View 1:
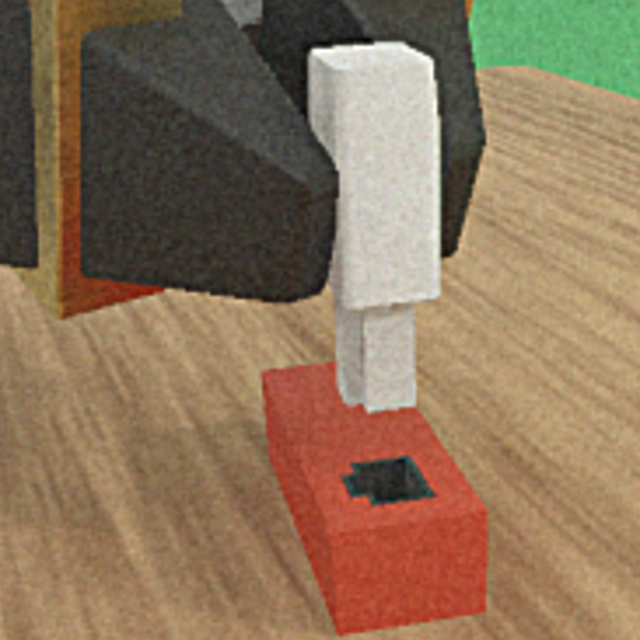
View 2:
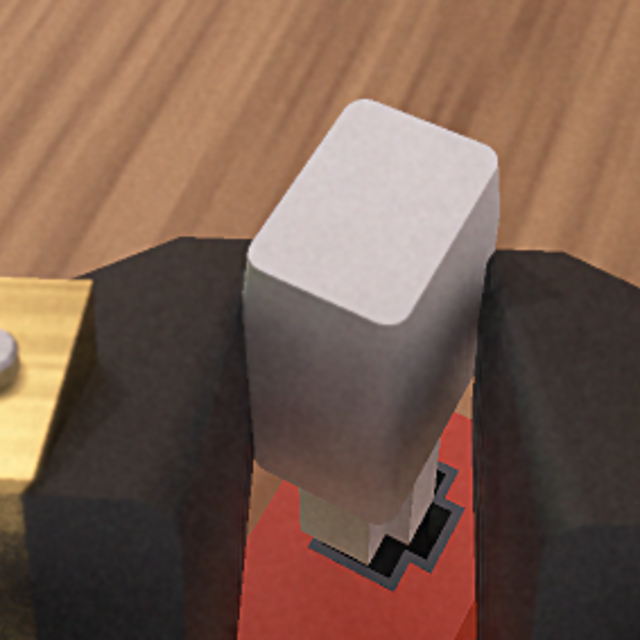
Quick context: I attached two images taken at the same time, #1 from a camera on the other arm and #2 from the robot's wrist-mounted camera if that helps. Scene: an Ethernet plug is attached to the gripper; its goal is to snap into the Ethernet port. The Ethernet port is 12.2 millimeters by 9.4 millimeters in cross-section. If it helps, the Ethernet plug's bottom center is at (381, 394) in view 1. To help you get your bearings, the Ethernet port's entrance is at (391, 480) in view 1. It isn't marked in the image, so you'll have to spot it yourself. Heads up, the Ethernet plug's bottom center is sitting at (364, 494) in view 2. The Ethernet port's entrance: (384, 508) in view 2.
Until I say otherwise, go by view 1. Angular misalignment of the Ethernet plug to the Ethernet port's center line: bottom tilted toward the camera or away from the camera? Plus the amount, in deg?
0°
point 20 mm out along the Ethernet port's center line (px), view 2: (390, 404)
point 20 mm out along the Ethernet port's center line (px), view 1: (387, 342)
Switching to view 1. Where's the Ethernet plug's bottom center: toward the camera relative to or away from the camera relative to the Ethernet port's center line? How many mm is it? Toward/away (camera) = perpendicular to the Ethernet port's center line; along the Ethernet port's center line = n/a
4.4 mm away
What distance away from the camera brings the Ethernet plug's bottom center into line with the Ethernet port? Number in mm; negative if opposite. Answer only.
-4.4
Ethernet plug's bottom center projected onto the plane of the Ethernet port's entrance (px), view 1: (384, 466)
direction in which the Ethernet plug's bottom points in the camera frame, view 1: [0.05, 0.83, 0.56]
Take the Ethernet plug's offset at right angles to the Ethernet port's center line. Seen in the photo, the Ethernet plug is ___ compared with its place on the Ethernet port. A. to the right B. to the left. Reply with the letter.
B
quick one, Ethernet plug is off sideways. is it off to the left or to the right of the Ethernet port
to the left
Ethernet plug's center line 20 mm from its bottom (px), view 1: (376, 248)
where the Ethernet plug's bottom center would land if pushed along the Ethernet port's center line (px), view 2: (362, 547)
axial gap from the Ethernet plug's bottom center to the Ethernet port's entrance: 11.0 mm
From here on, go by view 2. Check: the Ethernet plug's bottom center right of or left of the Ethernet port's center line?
left
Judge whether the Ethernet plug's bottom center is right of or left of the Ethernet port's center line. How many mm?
1.9 mm left
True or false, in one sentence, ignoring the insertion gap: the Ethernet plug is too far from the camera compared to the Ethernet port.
False, it is not too far from the camera.
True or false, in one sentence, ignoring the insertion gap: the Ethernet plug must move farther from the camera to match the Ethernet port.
True, it must move farther from the camera.
